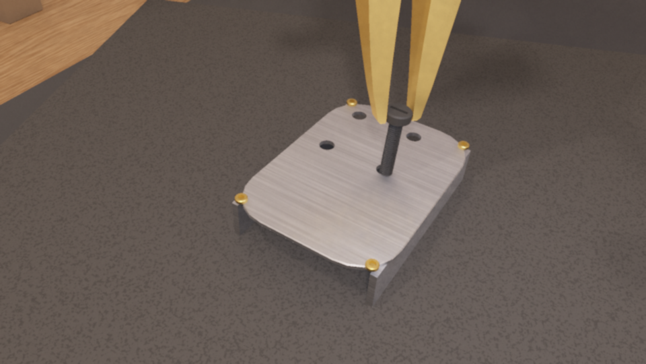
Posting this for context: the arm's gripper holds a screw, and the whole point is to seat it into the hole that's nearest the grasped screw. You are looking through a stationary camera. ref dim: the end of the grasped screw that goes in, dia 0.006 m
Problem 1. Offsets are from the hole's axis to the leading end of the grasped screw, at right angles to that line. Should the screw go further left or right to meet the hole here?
left
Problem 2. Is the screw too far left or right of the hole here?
right
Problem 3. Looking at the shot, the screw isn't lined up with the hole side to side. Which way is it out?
Right
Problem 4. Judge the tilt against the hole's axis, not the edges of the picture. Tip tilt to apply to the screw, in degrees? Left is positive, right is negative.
-2°
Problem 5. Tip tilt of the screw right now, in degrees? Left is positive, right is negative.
+2°
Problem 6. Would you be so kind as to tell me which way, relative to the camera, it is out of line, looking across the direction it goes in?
Toward the camera
